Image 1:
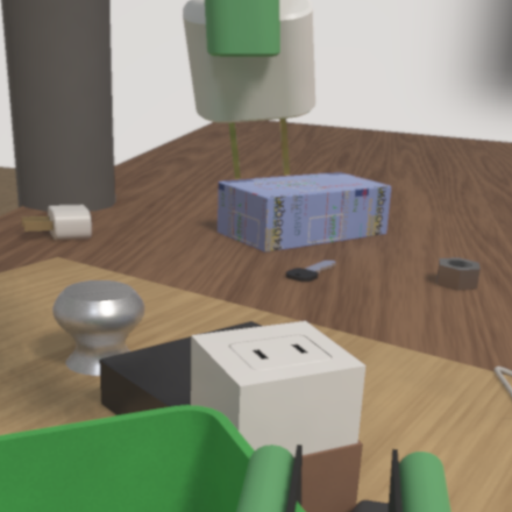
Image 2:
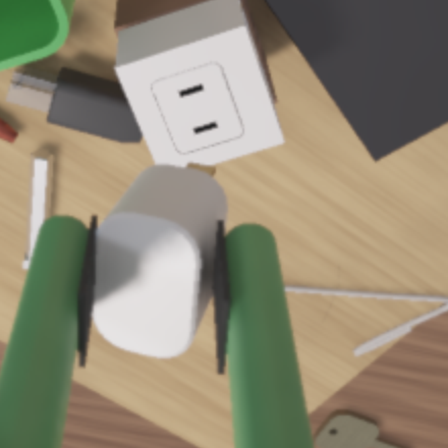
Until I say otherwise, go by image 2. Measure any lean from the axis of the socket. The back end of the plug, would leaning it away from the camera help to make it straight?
Yes
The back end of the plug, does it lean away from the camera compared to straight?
No
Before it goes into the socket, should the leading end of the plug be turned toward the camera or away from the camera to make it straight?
toward
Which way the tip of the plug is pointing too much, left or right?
It points too much to the right.
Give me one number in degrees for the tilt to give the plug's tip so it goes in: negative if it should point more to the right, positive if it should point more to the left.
+16°
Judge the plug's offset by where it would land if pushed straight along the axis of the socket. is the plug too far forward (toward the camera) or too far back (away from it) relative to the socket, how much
too far forward, 7.9 mm
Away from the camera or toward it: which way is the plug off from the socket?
toward
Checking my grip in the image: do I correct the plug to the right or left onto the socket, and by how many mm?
Right, 1.3 mm
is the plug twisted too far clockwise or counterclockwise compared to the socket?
clockwise
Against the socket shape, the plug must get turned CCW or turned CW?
CCW
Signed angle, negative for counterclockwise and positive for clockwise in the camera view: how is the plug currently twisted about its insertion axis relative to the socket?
22°
